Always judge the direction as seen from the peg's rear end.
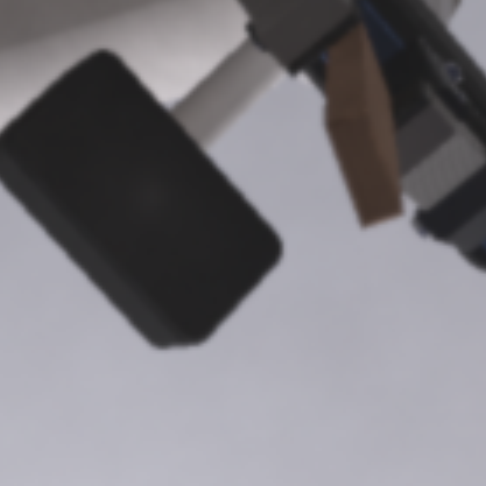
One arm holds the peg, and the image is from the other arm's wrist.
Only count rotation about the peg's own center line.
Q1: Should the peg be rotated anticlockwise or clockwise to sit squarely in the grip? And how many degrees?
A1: clockwise, 20.7 degrees
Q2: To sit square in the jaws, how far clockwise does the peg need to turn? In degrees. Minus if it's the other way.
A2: 20.7
